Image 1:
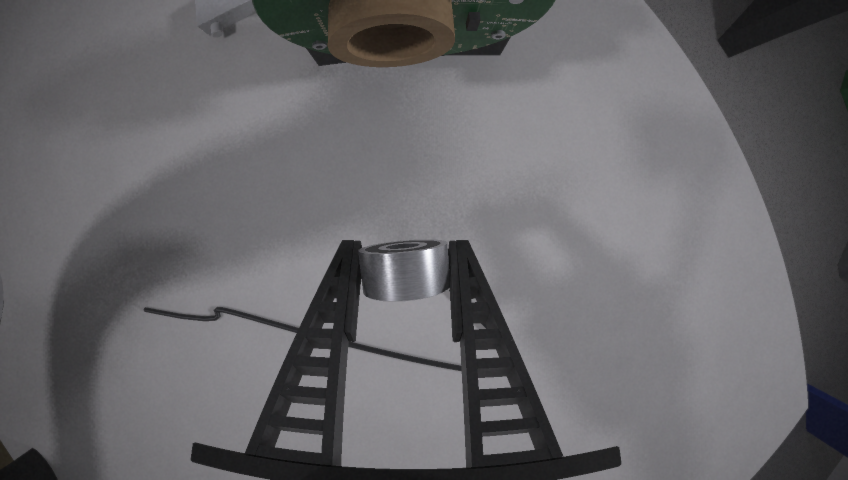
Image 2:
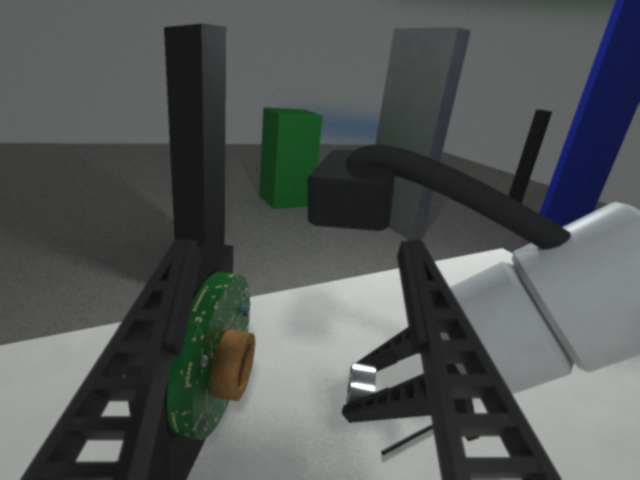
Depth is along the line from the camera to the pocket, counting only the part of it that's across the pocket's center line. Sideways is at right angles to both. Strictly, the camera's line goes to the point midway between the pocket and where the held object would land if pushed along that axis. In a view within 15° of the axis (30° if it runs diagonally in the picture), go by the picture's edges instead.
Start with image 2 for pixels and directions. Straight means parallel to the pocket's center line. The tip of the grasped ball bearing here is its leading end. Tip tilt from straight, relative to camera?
1.9° toward the camera.
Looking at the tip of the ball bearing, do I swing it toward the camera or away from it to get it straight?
Away
